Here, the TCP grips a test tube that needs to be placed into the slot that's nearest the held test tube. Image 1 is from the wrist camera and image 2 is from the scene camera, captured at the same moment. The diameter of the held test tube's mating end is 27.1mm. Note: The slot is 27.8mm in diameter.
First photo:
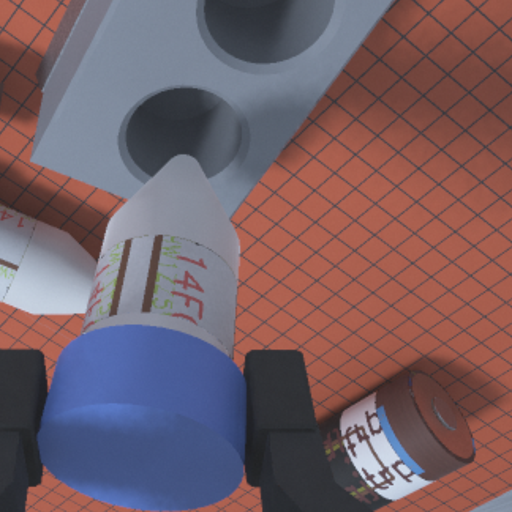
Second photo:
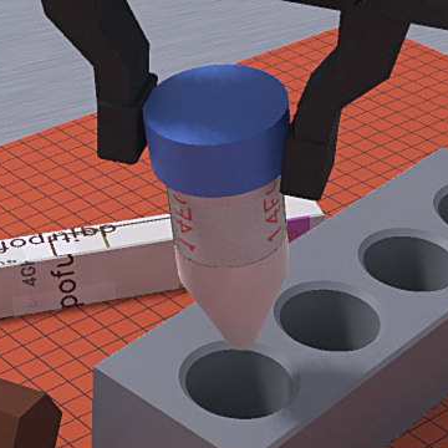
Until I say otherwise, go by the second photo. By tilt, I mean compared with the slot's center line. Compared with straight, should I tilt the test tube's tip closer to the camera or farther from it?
Closer to the camera.

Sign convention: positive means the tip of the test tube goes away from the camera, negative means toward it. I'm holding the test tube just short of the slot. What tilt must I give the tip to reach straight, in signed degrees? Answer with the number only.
-3.3

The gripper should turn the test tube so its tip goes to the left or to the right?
So the tip goes to the left.

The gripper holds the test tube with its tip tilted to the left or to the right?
The tip is tilted to the right.

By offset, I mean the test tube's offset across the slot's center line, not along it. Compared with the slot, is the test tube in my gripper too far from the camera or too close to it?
It's too far from the camera.

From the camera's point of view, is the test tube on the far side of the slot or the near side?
The far side
